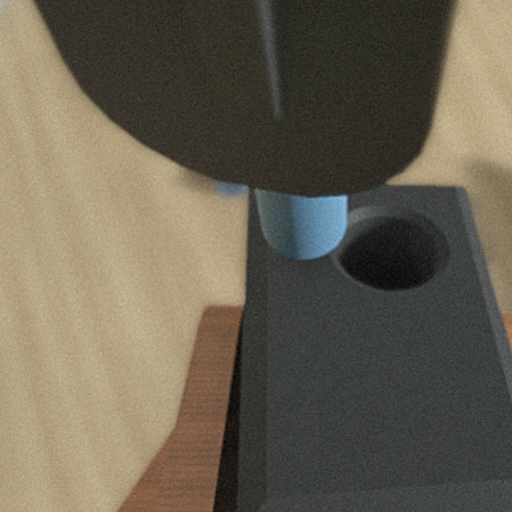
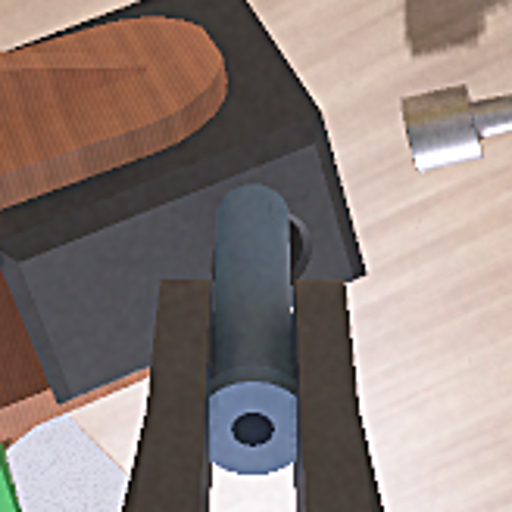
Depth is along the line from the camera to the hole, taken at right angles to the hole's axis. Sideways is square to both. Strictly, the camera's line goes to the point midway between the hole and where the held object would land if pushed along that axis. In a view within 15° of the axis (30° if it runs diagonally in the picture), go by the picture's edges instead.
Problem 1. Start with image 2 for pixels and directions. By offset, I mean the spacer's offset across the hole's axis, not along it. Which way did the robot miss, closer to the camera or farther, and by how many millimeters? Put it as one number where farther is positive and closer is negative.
-7.6 mm

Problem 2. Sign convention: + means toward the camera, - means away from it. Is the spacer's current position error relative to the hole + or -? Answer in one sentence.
The error is +.

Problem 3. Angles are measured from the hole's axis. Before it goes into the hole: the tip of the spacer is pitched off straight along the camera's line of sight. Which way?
Away from the lens

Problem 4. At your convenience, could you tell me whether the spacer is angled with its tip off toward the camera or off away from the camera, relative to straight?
Away

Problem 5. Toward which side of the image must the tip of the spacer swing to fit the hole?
Left

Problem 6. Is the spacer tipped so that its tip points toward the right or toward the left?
Its tip points toward the right.
